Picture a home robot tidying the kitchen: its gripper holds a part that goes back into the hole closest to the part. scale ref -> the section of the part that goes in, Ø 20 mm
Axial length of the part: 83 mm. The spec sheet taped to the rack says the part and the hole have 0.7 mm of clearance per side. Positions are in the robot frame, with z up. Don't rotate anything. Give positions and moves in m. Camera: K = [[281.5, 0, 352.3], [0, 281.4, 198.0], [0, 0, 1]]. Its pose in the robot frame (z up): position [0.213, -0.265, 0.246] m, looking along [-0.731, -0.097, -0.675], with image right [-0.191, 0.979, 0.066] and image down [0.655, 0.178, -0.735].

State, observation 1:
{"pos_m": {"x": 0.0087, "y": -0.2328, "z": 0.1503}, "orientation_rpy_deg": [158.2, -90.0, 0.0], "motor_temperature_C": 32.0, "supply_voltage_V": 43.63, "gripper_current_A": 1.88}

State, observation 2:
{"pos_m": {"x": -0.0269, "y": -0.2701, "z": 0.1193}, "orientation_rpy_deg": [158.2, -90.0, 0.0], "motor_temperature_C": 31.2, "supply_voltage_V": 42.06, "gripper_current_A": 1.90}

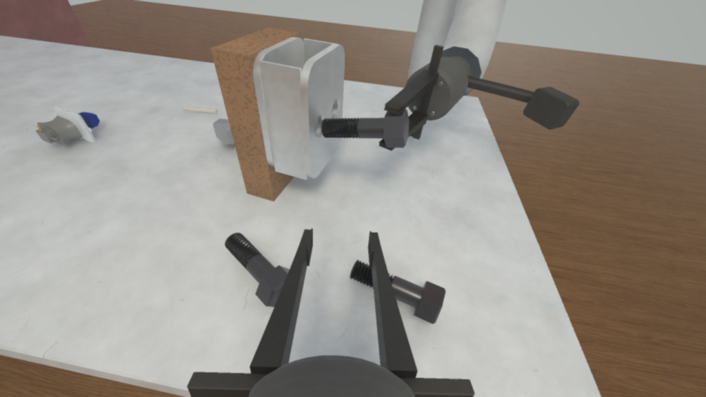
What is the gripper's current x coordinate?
-0.0269 m
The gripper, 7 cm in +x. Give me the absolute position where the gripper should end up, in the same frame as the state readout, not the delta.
{"x": 0.0431, "y": -0.2701, "z": 0.1193}
